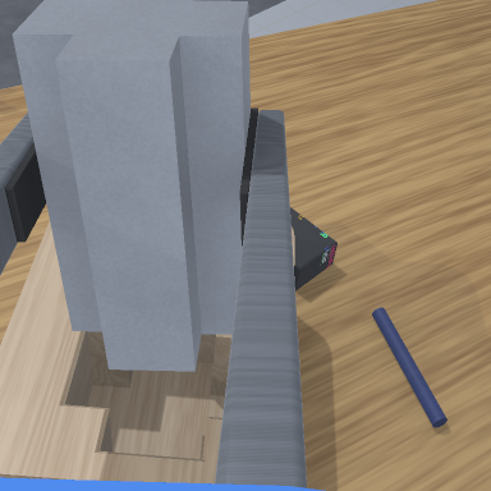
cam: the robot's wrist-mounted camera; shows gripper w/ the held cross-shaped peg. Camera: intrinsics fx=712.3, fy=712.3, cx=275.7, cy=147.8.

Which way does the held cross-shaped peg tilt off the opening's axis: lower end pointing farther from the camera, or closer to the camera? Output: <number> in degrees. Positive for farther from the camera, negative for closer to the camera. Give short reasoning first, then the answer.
Lower end at [167, 304]
50 mm back along its center line: [148, 123]
If it were straight, that would be at [171, 143]
The difference has a component of 22.0 px farther from the camera
At about 3.02 px/mm, that's 22.0 / 3.02 = 7.3 mm
Its back end leans asin(7.3 / 50) = 8° that way, so its lower end points closer to the camera
So: -8

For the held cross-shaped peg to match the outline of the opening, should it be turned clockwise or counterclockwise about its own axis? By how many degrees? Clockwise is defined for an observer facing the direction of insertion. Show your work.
Across its lower end, its midline runs from [83, 302] to [252, 306]
Matched to the opening, that would run from [82, 303] to [252, 305]
So it's rolled about 1° clockwise
So: counterclockwise, 1°

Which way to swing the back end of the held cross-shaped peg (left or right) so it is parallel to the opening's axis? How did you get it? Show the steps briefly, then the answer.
Lower end at [167, 304]
50 mm back along its center line: [148, 123]
If it were straight, that would be at [171, 143]
The difference has a component of 24.5 px left
At about 5.0 px/mm, that's 24.5 / 5.0 = 4.9 mm
Its back end leans asin(4.9 / 50) = 6° that way, so its lower end points right
So: right

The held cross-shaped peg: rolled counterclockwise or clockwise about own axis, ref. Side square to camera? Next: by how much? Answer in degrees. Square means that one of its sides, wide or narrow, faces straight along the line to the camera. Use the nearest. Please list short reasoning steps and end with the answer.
Across its lower end, its midline runs from [83, 302] to [252, 306]
Square to the camera, that would run from [80, 316] to [251, 292]
So it's rolled about 13° clockwise
So: clockwise, 13°

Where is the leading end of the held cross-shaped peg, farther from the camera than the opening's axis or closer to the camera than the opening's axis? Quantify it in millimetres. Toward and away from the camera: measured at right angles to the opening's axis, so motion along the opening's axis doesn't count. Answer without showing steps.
farther, 1.5 mm

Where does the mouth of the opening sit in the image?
[165, 368]

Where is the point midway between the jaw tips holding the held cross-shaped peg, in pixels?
[160, 130]

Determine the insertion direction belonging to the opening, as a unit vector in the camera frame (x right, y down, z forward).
[-0.11, 0.78, 0.62]

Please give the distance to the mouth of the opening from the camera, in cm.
19.7 cm

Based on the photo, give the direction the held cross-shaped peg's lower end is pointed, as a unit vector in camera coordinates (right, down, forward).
[0.00, 0.86, 0.51]

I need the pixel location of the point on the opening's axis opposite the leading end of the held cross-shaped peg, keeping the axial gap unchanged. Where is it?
[167, 309]

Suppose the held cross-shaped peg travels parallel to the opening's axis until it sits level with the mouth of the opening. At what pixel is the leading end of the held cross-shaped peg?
[165, 363]
